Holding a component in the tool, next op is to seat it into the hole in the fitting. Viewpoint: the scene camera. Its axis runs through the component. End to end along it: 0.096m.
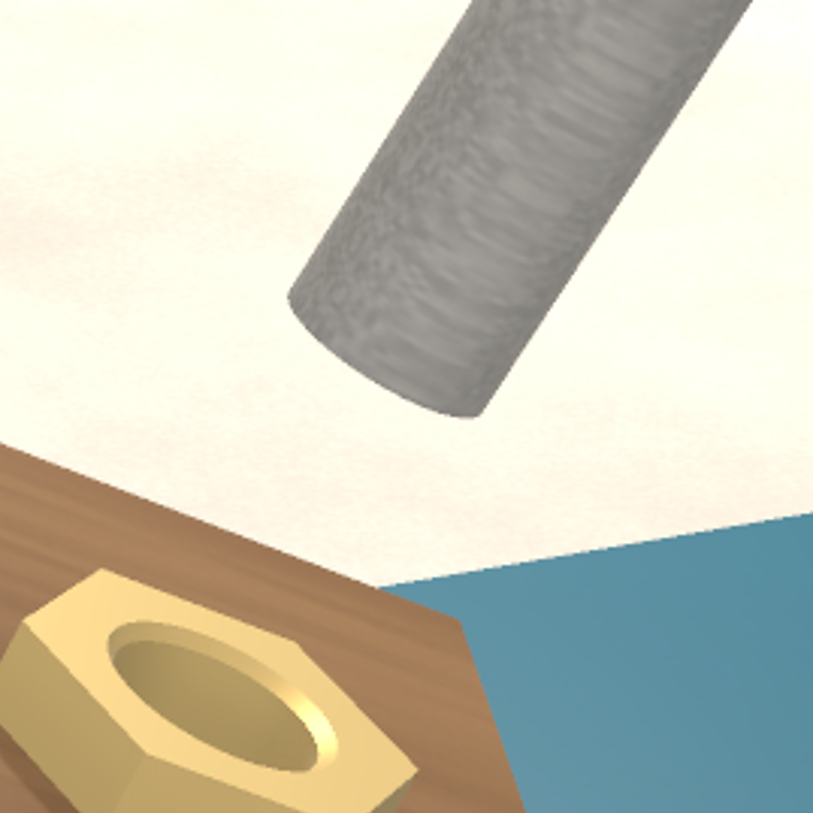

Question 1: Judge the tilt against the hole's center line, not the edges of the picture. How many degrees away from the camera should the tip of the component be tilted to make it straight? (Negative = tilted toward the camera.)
3°
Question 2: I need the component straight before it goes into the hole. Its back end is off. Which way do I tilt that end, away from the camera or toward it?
Toward the camera.
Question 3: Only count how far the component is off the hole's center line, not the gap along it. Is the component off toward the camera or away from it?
away
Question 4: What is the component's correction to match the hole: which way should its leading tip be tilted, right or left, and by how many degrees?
Right, 4 degrees
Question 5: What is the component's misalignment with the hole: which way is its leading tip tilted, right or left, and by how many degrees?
Left, 4 degrees
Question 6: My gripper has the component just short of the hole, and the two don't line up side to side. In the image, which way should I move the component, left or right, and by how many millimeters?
Right, 1.6 mm
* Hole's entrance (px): x=222, y=695
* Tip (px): x=385, y=351
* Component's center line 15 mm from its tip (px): x=510, y=158
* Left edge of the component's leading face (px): x=289, y=290
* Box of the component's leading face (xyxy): [287, 285, 483, 418]
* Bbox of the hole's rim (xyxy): [119, 629, 324, 763]
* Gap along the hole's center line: 24.7 mm
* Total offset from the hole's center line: 4.9 mm
